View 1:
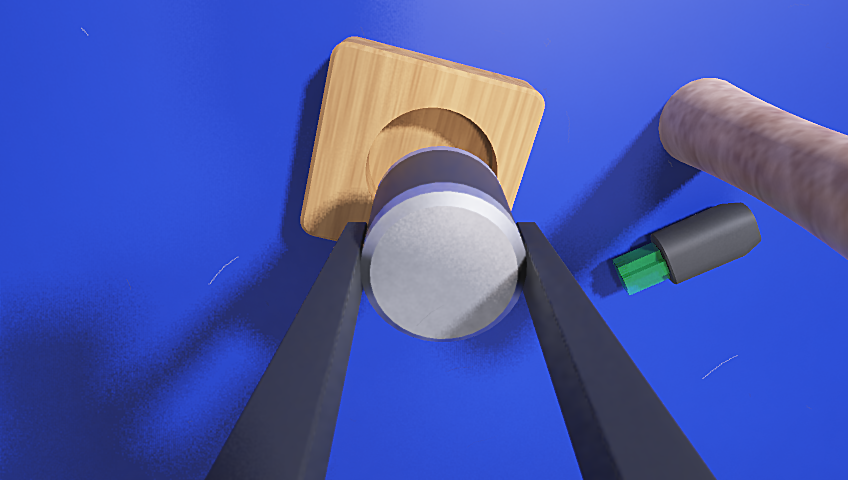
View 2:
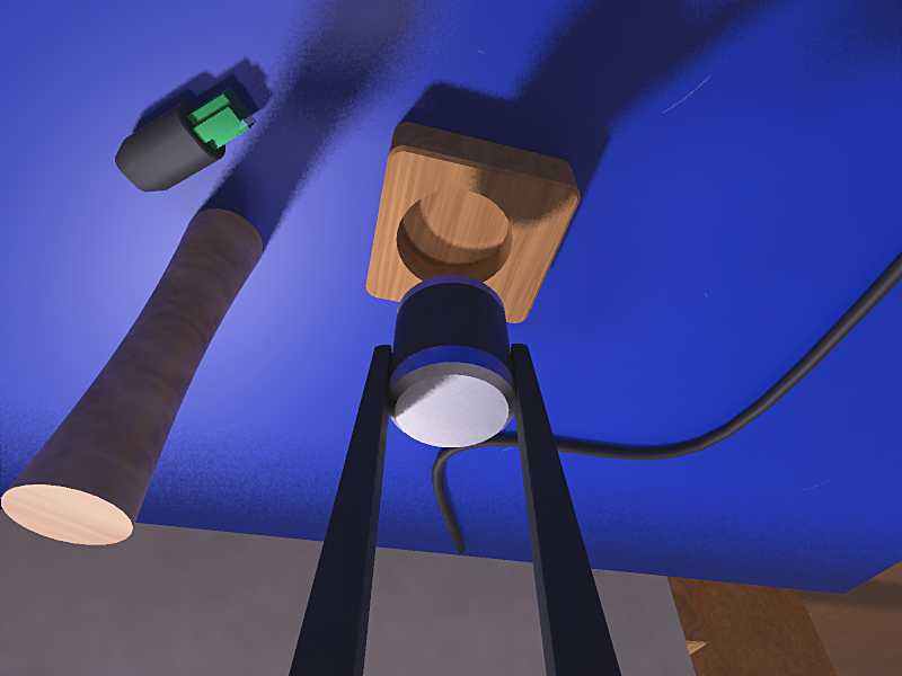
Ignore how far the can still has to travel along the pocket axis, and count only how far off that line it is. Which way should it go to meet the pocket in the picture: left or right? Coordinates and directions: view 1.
Left
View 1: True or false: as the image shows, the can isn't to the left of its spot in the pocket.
True
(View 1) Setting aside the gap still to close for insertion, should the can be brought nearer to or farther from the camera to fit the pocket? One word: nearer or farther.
farther
